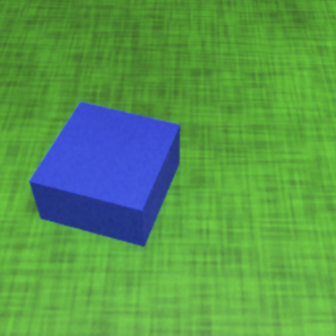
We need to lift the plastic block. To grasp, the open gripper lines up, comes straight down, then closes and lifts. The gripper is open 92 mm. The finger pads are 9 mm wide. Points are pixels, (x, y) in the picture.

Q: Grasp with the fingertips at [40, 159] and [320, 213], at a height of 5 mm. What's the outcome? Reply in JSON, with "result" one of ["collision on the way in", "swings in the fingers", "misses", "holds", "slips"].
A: {"result": "holds"}
